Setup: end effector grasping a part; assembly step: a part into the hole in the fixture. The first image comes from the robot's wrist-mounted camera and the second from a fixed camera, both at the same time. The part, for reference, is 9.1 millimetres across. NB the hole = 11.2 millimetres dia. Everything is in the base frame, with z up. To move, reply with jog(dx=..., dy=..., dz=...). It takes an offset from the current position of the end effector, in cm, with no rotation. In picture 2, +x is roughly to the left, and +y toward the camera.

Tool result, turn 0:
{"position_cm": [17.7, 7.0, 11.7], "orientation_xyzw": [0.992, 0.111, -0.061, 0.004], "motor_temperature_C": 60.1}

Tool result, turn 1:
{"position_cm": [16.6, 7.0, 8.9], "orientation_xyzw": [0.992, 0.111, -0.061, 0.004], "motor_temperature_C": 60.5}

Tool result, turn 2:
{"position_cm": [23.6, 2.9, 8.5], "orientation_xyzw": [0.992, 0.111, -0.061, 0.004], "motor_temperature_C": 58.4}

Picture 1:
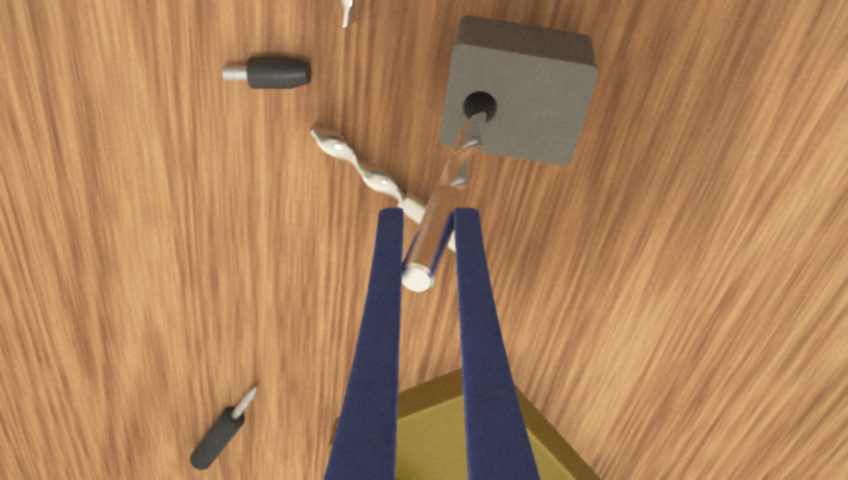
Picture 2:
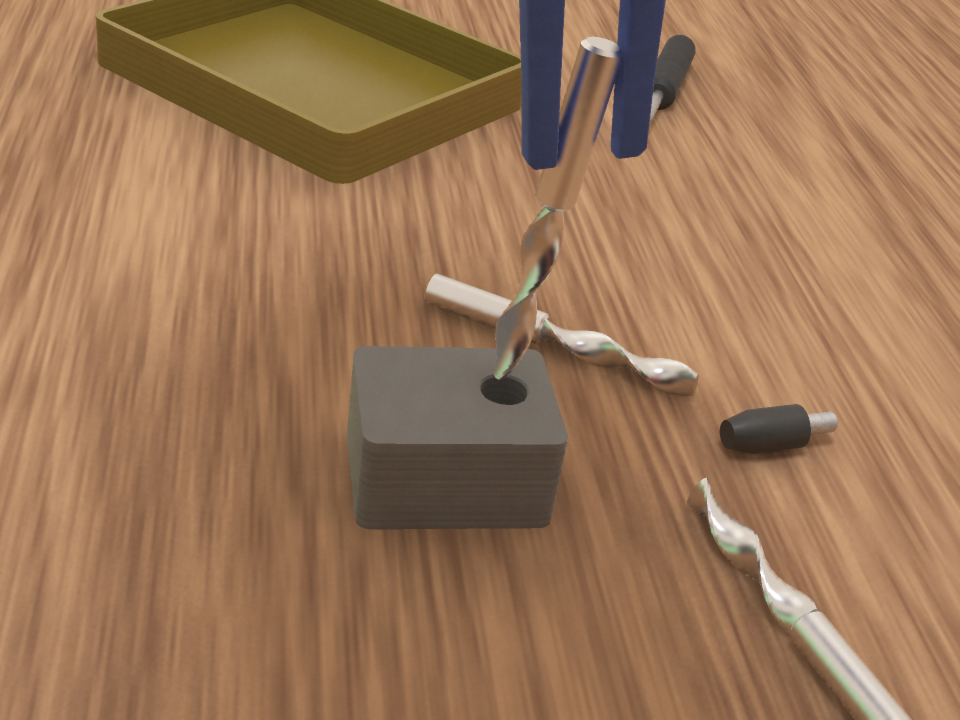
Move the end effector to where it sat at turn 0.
jog(dx=-5.9, dy=4.1, dz=3.2)

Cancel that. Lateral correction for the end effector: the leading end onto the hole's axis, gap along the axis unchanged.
jog(dx=-0.1, dy=0.4, dz=0.0)
